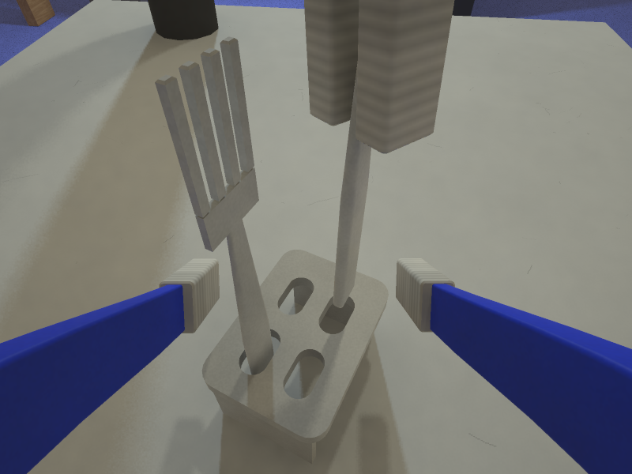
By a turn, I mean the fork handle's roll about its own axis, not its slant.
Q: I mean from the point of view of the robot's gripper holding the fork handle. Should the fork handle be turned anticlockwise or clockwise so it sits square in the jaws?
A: clockwise
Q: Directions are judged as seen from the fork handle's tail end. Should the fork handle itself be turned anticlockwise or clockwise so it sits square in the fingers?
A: clockwise
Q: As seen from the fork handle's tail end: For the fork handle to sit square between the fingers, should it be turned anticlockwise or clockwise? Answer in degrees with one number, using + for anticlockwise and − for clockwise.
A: -27
